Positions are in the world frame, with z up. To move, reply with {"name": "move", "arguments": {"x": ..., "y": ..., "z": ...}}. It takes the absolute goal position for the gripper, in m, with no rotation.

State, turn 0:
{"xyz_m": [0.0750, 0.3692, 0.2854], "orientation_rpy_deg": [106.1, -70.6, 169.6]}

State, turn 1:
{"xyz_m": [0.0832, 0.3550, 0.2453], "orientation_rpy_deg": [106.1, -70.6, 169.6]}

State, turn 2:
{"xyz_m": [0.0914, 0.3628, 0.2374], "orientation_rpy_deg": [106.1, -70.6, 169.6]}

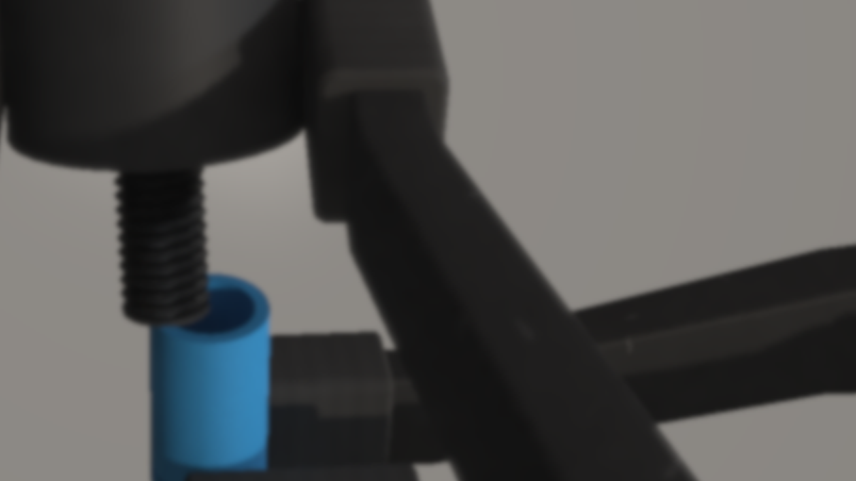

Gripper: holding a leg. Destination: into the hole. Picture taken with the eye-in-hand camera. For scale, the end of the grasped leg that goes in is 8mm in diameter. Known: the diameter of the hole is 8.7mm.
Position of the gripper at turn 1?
[0.0832, 0.3550, 0.2453]
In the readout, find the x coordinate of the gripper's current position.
0.0914 m
